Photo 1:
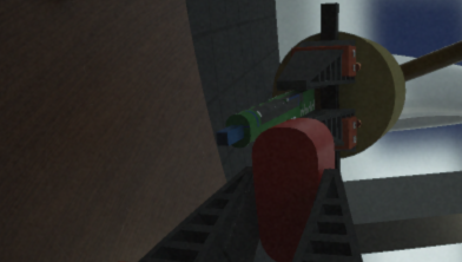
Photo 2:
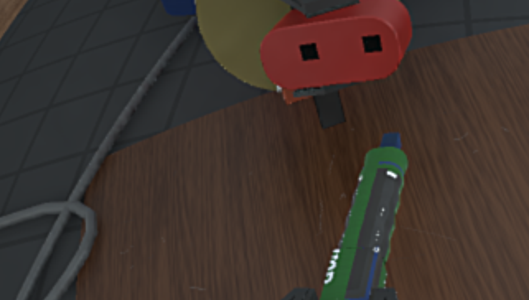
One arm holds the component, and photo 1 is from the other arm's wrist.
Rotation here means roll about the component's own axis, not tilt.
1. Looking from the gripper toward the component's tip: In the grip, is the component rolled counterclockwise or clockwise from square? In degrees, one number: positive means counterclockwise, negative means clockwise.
0
